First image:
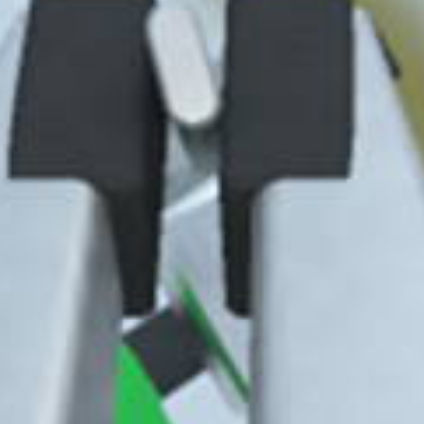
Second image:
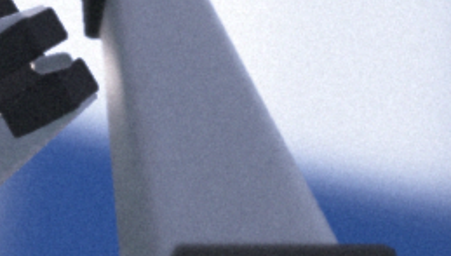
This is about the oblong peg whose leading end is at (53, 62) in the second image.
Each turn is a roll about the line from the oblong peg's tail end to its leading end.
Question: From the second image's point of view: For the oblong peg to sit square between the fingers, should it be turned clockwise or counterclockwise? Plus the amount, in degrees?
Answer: counterclockwise, 15°

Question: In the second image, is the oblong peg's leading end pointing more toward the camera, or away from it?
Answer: toward
